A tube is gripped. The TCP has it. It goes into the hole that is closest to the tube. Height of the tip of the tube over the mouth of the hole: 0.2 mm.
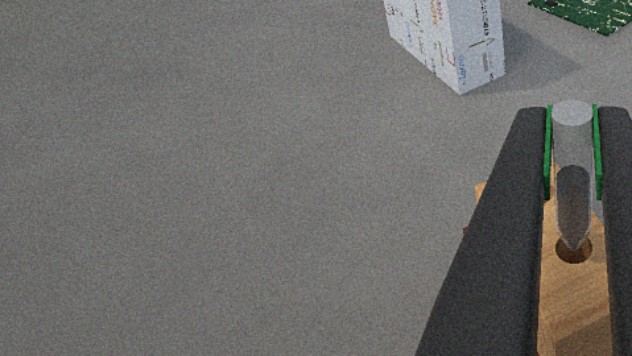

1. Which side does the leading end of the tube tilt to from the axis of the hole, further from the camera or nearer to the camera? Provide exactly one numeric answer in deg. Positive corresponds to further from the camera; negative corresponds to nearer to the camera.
0
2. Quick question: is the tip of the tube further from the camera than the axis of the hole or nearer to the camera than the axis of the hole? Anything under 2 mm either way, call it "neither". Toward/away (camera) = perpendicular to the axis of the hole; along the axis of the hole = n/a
neither
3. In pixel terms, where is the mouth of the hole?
(573, 247)
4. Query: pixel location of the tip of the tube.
(573, 247)
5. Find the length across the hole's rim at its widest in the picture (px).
37 px
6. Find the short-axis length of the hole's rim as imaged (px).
31 px
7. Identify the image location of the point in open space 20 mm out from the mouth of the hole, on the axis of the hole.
(573, 192)
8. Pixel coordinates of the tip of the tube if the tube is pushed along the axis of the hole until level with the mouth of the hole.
(573, 248)
